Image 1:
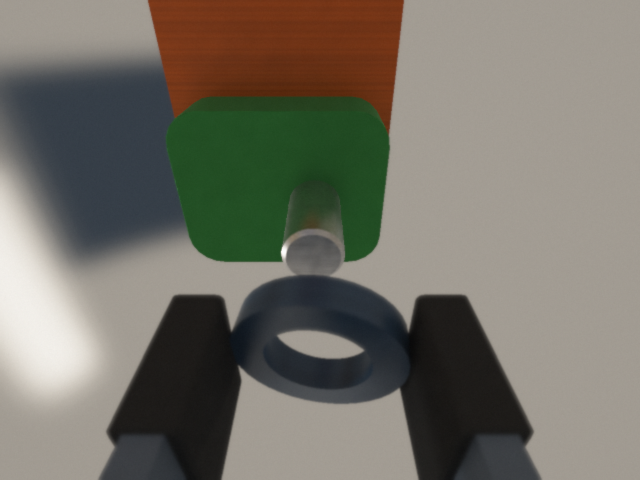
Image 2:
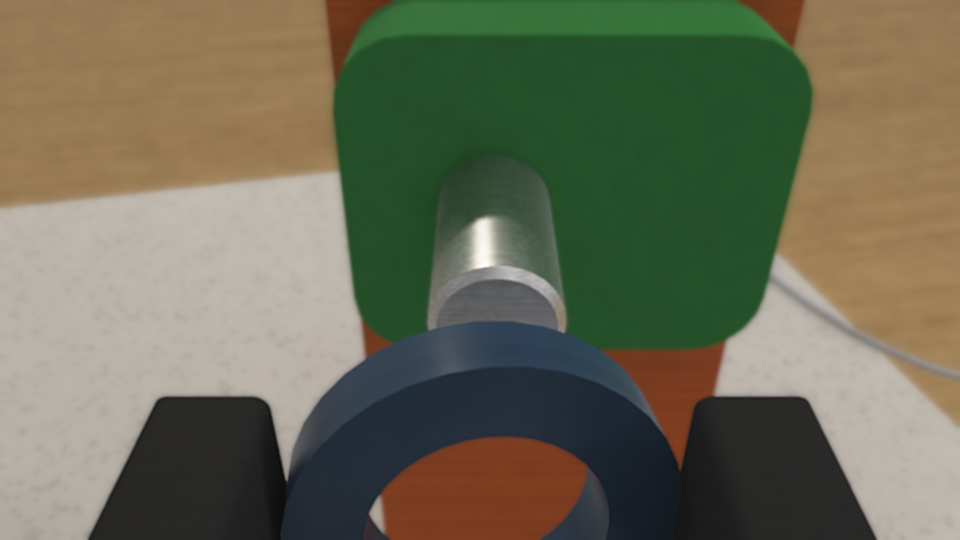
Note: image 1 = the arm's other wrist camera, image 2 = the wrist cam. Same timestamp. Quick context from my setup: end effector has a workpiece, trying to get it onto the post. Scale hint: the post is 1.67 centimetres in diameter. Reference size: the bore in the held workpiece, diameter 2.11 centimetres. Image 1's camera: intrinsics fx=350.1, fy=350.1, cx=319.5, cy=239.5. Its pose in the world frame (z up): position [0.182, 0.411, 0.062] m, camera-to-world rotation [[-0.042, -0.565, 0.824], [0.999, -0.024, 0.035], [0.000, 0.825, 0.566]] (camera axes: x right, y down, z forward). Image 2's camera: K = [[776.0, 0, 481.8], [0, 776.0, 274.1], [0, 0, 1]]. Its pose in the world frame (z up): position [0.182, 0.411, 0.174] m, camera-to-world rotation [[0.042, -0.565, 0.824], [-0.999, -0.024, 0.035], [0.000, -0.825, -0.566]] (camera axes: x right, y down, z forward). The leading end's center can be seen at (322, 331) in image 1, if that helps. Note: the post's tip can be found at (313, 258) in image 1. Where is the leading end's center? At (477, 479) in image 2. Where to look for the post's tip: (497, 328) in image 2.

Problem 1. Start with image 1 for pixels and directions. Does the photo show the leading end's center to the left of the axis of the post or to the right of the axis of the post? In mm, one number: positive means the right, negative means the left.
2
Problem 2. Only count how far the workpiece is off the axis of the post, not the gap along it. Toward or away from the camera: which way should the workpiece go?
Toward the camera
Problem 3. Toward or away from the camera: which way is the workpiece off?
Away from the camera
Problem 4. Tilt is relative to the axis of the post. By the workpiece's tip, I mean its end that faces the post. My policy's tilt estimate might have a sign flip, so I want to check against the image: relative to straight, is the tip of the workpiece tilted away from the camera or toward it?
The tip is tilted toward the camera.
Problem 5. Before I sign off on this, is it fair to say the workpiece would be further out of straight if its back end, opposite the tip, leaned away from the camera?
Yes
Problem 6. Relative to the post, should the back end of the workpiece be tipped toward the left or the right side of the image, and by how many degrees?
Toward the right side, 8 degrees
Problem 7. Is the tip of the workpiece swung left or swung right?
It's swung right.
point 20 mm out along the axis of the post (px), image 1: (311, 315)
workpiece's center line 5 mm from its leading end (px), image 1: (318, 353)
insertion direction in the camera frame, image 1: [0.00, -0.57, 0.82]
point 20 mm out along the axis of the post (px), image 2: (500, 456)
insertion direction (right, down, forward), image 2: [0.00, -0.57, 0.82]
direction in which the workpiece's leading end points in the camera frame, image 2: [-0.14, -0.45, 0.88]
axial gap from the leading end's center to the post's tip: 24 mm
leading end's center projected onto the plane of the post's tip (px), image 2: (478, 322)
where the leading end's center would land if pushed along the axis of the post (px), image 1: (321, 260)
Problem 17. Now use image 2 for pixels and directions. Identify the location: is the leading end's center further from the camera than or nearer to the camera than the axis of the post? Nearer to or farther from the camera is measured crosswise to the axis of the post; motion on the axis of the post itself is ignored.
nearer
